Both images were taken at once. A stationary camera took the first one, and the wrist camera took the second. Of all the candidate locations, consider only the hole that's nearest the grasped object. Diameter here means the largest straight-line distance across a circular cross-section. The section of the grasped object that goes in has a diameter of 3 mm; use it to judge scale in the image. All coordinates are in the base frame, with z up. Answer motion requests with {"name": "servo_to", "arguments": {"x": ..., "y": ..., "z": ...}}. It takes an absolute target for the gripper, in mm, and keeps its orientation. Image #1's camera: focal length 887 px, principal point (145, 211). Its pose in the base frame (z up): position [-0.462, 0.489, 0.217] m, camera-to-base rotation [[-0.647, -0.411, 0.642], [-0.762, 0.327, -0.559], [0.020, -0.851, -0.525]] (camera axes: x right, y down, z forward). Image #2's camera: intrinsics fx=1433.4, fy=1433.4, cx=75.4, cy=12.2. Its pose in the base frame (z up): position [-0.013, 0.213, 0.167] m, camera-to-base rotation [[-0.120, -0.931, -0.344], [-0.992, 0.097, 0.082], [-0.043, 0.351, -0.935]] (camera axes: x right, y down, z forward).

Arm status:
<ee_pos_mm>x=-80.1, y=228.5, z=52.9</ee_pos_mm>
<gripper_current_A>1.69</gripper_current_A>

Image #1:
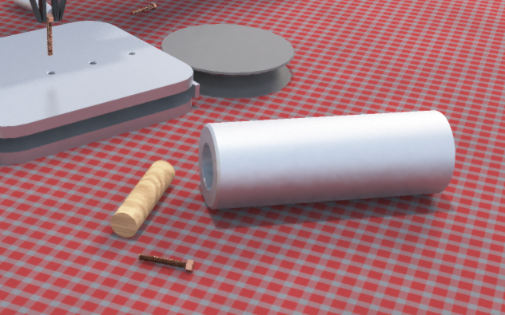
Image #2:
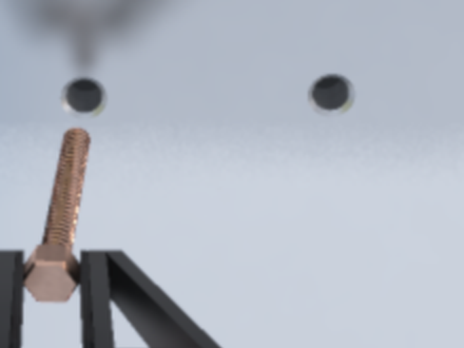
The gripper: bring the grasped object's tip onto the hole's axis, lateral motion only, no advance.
{"name": "servo_to", "arguments": {"x": -80.3, "y": 228.2, "z": 52.9}}
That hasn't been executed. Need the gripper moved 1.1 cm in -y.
{"name": "servo_to", "arguments": {"x": -80.1, "y": 217.5, "z": 52.9}}
